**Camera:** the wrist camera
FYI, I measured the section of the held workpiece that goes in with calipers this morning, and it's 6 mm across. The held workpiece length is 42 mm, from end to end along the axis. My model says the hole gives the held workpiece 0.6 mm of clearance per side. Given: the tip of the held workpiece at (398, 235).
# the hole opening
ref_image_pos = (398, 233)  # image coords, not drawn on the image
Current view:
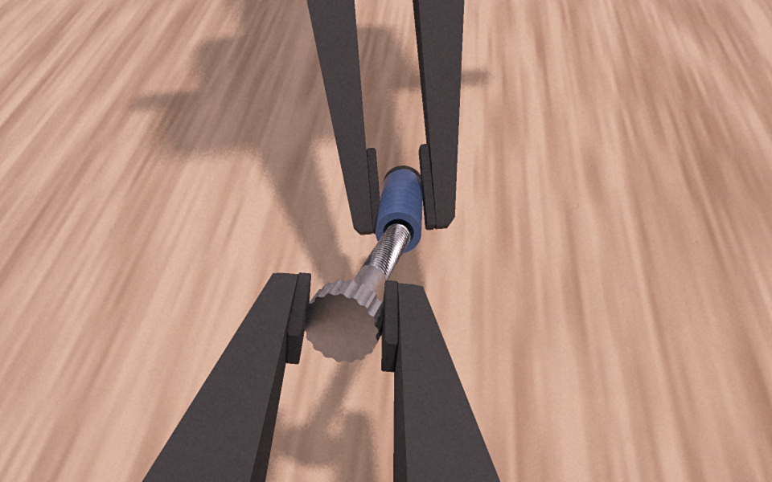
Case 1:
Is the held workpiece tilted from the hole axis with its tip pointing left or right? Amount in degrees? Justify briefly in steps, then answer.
Tip at (398, 235)
30 mm back along its center line: (359, 297)
If it were straight, that would be at (391, 304)
The difference has a component of 32.7 px left
At about 5.21 px/mm, that's 32.7 / 5.21 = 6.3 mm
Its back end leans asin(6.3 / 30) = 12° that way, so its tip points right
So: Right, 12 deg
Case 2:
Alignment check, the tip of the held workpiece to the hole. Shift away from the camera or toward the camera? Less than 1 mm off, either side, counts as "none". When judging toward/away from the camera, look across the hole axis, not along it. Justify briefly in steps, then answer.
Tip at (398, 235), hole at (398, 233)
Gap along the axis ≈ 5.9 mm
Pushed straight in, it lands at (399, 224)
Its miss has a component of 9.1 px toward the camera
Scale that way ≈ 3.89 px/mm
Offset = 9.1 / 3.89 = 2.3 mm
So: Away
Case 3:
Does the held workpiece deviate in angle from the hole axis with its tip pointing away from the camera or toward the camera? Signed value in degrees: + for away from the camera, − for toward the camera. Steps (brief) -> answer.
Tip at (398, 235)
30 mm back along its center line: (359, 297)
If it were straight, that would be at (391, 304)
The difference has a component of 1.7 px toward the camera
At about 4.47 px/mm, that's 1.7 / 4.47 = 0.4 mm
Its back end leans asin(0.4 / 30) = 1° that way, so its tip points away from the camera
So: +1
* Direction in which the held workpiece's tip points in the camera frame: [0.26, -0.41, 0.87]
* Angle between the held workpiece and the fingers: 15 deg
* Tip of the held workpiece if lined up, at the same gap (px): (397, 244)
